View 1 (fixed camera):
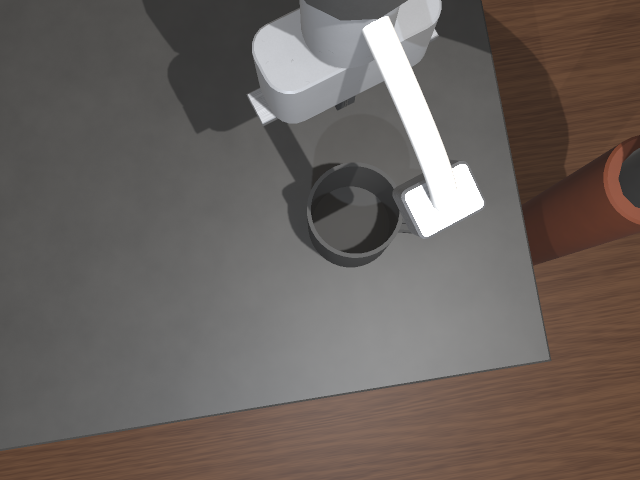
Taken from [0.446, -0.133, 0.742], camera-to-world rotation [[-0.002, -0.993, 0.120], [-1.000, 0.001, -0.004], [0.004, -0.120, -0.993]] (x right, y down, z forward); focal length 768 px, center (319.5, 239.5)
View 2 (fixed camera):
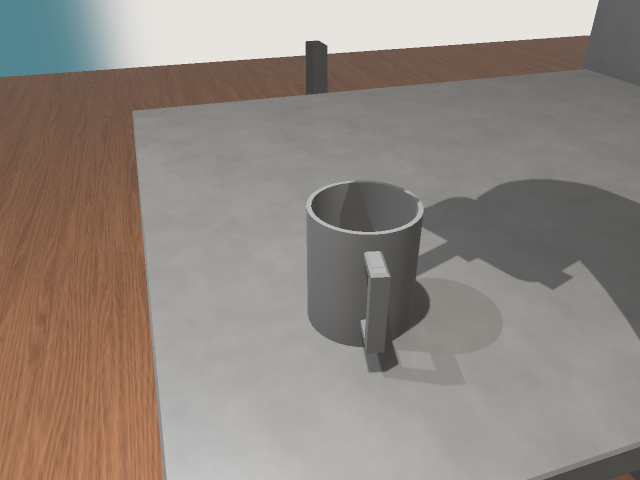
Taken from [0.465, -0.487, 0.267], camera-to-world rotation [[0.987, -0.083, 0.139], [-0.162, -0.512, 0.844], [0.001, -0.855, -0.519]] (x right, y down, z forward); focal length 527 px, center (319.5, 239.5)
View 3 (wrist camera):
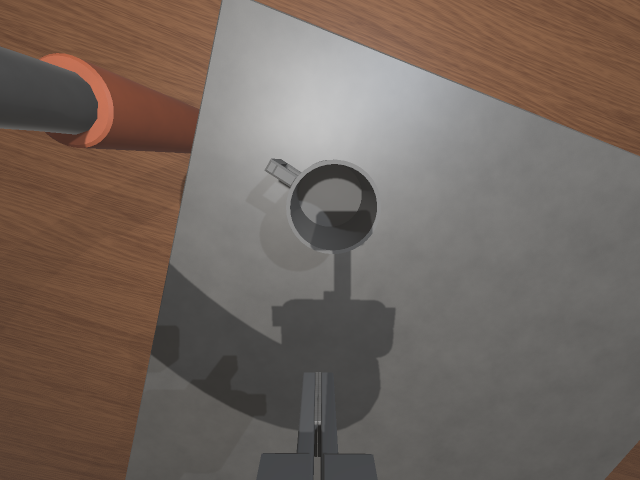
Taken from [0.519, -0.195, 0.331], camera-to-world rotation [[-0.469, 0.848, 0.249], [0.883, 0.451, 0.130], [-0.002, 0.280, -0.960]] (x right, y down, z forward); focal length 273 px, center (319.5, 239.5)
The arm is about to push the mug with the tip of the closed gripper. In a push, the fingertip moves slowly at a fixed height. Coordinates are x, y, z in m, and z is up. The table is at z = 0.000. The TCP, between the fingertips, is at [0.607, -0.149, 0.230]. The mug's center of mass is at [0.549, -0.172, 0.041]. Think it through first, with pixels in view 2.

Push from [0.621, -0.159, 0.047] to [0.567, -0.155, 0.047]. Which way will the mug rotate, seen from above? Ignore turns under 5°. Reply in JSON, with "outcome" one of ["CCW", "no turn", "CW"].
Center of mass: [362, 273]
Path: [448, 249] to [380, 252]
Looking along the push, its line passes 0.018 m right of the center of mass.
Pushing on the right turns it counterclockwise.
Answer: {"outcome": "CCW"}
